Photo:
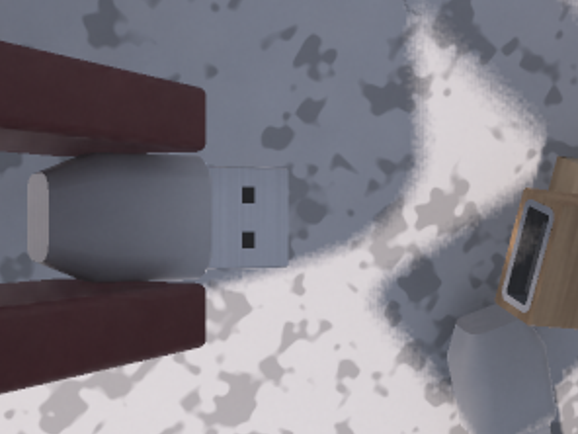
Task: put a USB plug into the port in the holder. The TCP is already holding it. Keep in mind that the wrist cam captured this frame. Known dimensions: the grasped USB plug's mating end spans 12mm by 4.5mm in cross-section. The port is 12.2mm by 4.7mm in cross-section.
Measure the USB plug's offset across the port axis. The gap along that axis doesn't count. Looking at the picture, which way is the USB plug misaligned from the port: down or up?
Up
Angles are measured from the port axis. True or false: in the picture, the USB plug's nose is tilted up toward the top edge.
True
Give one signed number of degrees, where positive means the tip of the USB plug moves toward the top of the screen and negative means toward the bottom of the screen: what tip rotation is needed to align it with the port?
-5.0
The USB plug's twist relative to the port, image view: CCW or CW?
CCW
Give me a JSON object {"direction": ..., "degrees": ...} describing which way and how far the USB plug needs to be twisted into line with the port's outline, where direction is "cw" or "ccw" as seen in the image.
{"direction": "cw", "degrees": 17.1}
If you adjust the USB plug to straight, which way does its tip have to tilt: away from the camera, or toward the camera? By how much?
Toward the camera, 10.9 degrees
